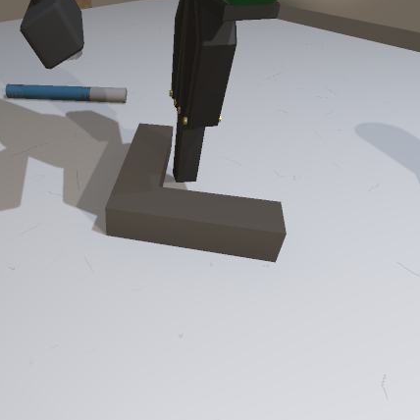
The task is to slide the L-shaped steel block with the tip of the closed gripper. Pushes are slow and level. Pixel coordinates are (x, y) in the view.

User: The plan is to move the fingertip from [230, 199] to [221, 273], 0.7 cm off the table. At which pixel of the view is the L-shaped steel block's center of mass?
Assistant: [168, 191]

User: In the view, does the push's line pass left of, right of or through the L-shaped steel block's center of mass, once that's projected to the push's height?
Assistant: Right of it

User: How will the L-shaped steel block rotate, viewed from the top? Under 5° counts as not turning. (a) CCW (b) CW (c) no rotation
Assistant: b
